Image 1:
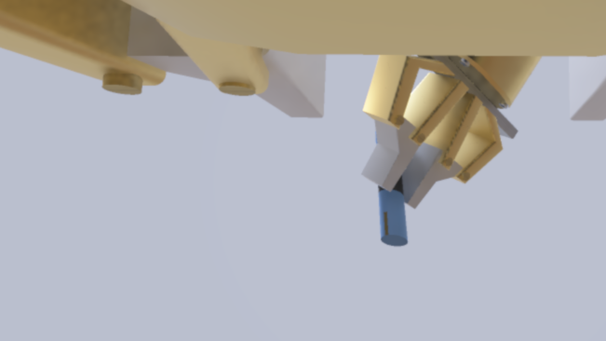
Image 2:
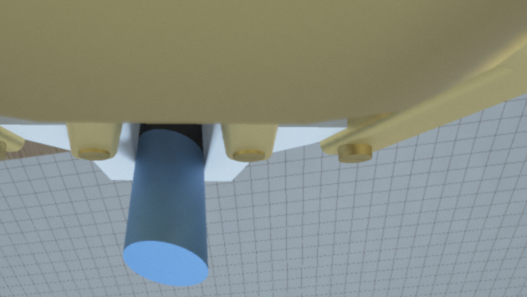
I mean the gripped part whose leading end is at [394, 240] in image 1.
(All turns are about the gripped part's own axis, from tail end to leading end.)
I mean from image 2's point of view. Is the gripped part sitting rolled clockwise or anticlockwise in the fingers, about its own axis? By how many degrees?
24 degrees clockwise

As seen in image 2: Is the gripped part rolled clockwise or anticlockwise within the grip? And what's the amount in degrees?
24 degrees clockwise

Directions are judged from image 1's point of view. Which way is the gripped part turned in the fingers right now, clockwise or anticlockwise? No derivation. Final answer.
Anticlockwise

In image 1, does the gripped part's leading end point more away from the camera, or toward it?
Toward
